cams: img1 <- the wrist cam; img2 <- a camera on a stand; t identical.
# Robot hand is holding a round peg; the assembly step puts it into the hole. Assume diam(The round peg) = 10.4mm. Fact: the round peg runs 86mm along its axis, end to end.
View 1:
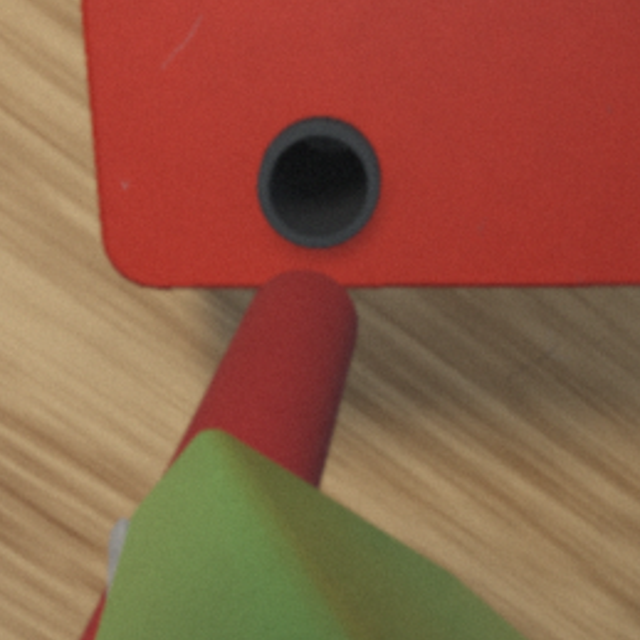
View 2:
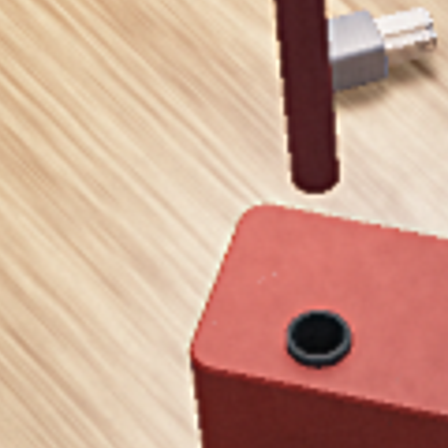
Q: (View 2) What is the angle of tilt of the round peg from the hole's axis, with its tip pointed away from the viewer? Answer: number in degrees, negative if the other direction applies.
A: -5
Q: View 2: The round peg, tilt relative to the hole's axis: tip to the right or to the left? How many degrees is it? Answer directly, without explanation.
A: 1° right
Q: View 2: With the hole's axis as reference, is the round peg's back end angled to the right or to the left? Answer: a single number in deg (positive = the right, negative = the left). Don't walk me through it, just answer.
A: -1
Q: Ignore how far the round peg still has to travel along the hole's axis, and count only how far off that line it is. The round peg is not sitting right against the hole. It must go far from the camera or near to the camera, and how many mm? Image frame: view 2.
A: Near to the camera, by 1.1 mm.
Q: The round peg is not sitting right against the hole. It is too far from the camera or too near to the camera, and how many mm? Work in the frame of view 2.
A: Too far from the camera, by 1.1 mm.
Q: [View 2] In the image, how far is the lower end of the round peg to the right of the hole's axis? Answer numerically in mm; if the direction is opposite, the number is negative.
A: 1.6
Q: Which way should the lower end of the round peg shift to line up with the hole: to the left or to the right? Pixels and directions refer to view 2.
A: left
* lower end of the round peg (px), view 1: [301, 326]
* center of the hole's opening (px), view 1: [318, 187]
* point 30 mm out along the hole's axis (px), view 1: [302, 269]
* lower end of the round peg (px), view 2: [315, 177]
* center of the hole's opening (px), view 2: [318, 334]
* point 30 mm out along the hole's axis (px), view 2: [312, 246]
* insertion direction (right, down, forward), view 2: [-0.03, 0.54, 0.84]
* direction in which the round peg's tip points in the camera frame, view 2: [-0.01, 0.61, 0.79]
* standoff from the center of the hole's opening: 50.5 mm
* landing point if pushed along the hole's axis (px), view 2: [325, 330]
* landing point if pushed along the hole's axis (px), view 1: [327, 174]
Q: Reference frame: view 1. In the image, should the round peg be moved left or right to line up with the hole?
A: Left
